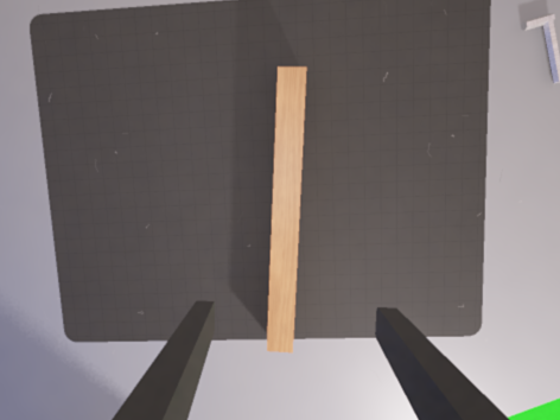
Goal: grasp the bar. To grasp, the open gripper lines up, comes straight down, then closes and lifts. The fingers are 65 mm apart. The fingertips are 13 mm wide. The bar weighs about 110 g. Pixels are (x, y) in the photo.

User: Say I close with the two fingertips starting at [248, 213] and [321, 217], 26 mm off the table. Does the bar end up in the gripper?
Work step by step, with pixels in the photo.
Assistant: Way in: clear.
The fingers overlap it by 4 mm from their tips.
Width at the pads: 23 mm
Once gripped, the pads press on it head-on.
Weight: about 110 g
Center of mass: [285, 213], 1 mm horizontally from the middle of where it's gripped
The pads can hold that.
Answer: Yes.
